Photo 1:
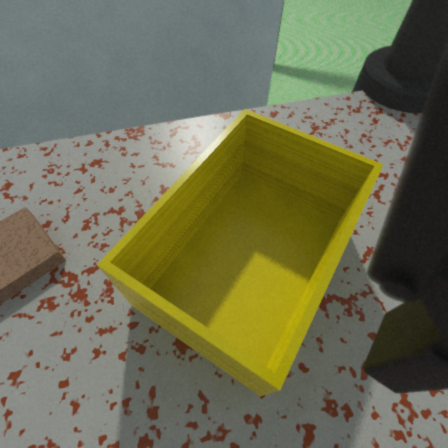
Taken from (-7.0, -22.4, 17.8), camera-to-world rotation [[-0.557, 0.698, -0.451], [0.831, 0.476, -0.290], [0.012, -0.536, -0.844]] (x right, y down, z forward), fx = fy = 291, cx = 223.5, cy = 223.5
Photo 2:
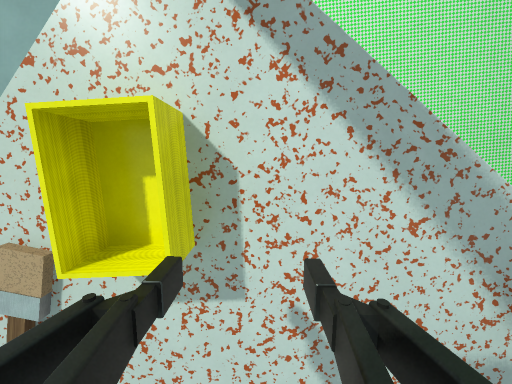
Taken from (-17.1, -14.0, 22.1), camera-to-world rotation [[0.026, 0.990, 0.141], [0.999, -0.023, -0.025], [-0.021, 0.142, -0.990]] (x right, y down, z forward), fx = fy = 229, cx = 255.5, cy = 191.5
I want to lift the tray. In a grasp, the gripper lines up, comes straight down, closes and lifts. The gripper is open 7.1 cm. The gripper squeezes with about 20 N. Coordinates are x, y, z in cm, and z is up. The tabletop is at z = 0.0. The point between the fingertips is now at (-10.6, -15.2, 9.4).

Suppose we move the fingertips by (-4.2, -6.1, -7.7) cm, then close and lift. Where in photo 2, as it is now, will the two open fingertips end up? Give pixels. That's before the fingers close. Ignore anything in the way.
(142, 187) and (220, 188)

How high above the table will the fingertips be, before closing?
1.7 cm

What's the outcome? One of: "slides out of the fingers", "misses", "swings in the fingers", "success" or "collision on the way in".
success

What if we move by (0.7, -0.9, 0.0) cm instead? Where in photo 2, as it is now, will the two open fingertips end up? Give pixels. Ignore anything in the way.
(169, 283) and (288, 285)

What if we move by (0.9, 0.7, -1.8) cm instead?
(203, 271) and (308, 272)
